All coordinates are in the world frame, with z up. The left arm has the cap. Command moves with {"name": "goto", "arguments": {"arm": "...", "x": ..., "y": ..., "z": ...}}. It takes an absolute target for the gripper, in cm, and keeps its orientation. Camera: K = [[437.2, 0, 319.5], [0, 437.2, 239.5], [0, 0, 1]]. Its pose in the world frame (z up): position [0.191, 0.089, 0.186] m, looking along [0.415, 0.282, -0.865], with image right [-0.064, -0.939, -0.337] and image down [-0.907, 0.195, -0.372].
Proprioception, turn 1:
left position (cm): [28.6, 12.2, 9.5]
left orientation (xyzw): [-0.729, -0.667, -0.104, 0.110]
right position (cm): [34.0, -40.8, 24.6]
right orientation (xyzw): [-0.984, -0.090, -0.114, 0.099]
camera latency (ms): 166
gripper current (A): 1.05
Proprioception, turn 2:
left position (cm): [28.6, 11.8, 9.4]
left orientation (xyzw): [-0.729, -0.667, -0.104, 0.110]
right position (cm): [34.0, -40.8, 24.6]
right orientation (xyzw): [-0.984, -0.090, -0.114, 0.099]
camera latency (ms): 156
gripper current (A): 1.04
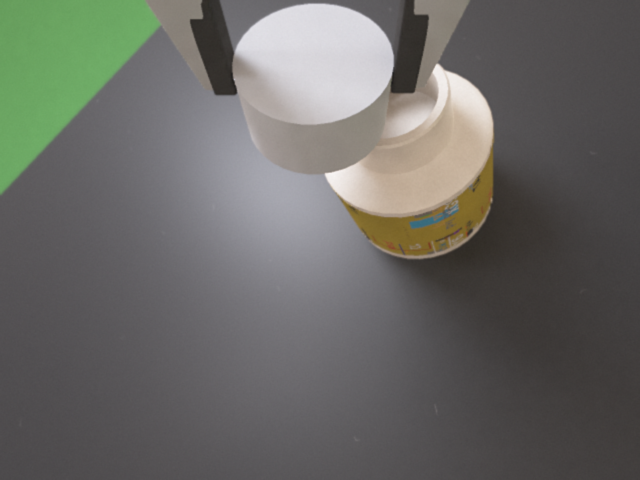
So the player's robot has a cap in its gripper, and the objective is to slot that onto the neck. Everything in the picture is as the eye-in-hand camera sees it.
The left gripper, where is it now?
[28.6, 11.8, 9.4]
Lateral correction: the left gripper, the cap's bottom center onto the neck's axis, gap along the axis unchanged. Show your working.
Now at [28.6, 11.8, 9.4]
Move by [0.7, -2.3, 0.0]
x: 28.6 + 0.7 = 29.3
y: 11.8 - 2.3 = 9.5
z: 9.4 + 0.0 = 9.4
=> {"name": "goto", "arguments": {"arm": "left", "x": 29.3, "y": 9.5, "z": 9.4}}
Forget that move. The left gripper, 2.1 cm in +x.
{"name": "goto", "arguments": {"arm": "left", "x": 30.7, "y": 11.8, "z": 9.4}}
